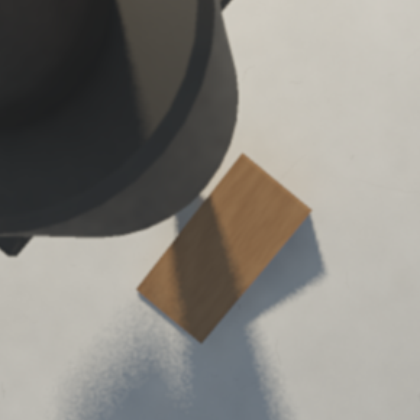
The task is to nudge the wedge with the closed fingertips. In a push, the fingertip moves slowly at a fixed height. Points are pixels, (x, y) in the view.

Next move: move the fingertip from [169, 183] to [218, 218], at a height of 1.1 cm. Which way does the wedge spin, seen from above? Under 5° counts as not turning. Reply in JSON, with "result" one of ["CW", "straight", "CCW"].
{"result": "straight"}
